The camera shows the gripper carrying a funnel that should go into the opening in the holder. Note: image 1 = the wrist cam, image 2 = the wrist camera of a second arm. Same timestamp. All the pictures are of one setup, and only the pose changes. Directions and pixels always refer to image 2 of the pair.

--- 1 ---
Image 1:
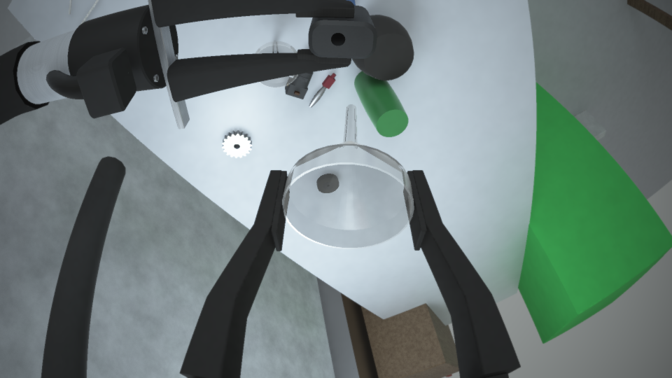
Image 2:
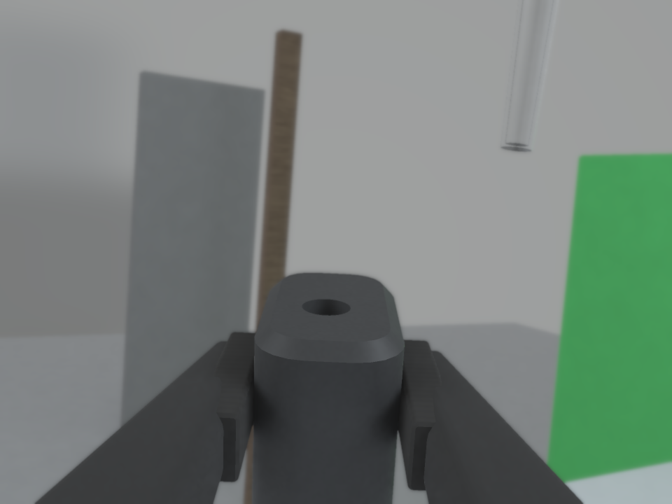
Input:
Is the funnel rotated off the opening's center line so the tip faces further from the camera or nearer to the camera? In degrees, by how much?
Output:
further, 3°
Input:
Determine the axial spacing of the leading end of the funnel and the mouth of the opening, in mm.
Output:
27.7 mm

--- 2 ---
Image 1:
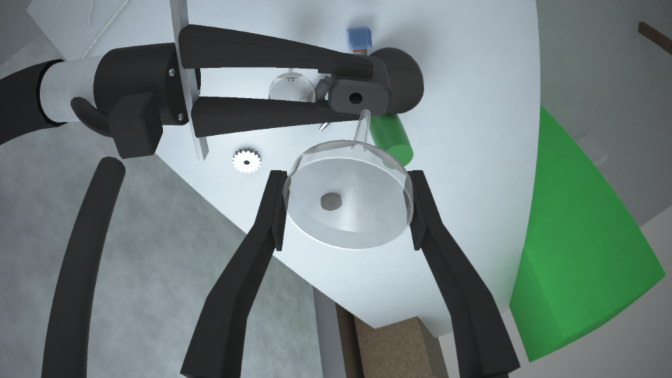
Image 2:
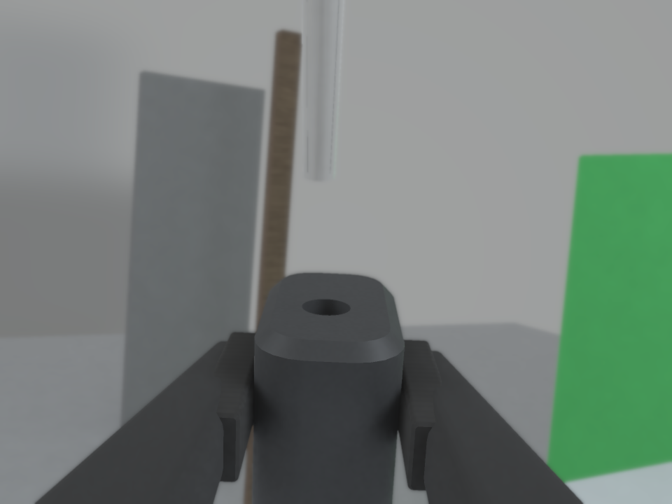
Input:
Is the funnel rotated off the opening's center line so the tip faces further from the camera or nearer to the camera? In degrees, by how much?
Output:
further, 7°
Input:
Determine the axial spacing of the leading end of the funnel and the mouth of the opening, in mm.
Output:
21.7 mm

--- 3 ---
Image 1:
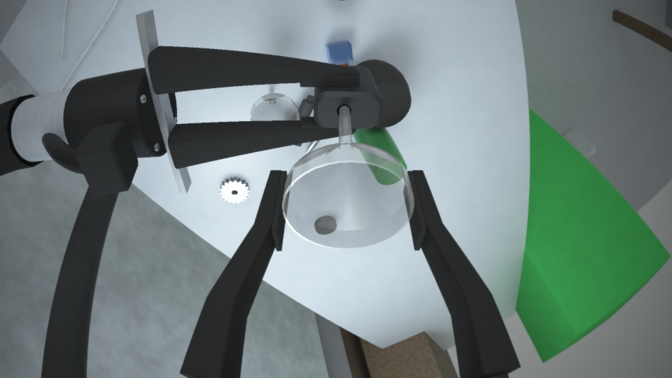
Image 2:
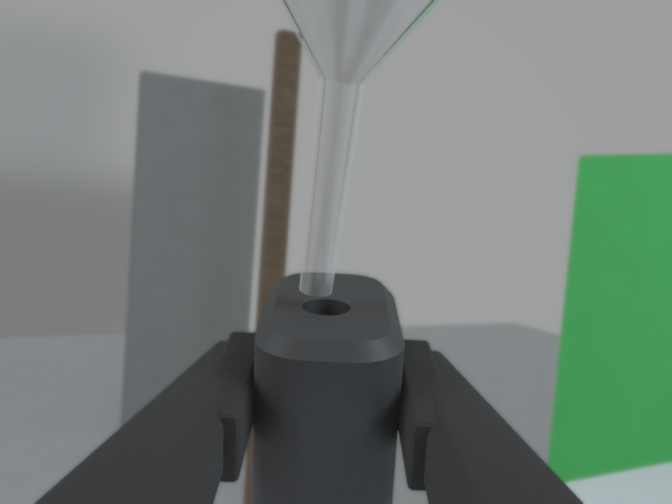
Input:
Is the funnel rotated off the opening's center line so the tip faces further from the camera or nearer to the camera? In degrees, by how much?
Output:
further, 2°
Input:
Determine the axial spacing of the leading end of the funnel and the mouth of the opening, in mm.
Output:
2.9 mm

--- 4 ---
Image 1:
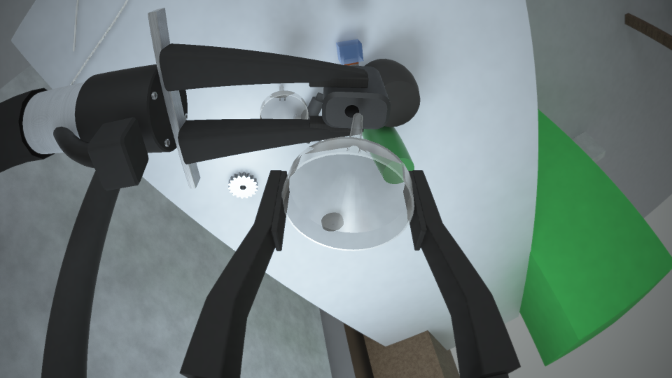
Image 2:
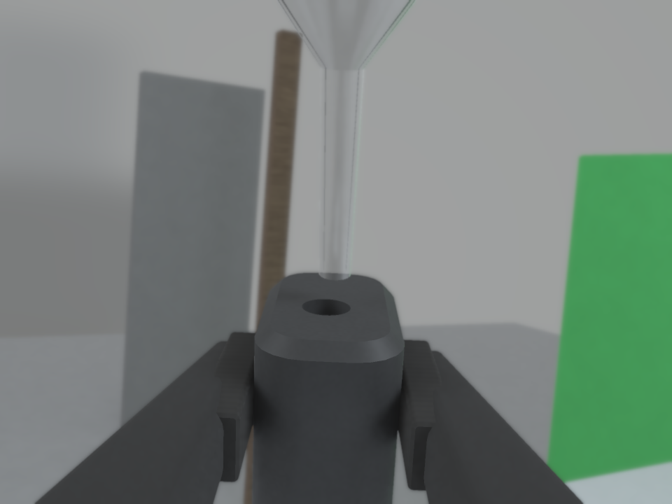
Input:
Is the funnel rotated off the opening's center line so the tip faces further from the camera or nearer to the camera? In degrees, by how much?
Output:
further, 6°
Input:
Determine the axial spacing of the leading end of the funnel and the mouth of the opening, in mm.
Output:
5.0 mm
